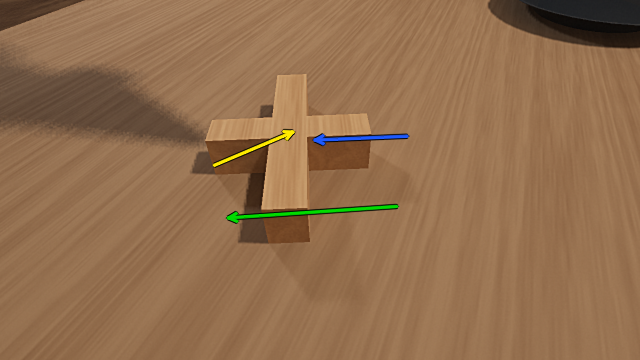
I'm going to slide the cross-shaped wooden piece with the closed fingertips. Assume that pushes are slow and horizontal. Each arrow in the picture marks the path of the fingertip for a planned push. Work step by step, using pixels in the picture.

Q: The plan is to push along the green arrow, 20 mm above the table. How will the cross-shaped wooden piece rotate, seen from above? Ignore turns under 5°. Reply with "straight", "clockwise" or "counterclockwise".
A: Center of mass: (290, 144)
Path: (396, 206) to (228, 217)
Looking along the push, its line passes 61 mm left of the center of mass.
Pushing on the left turns it clockwise.
Answer: clockwise
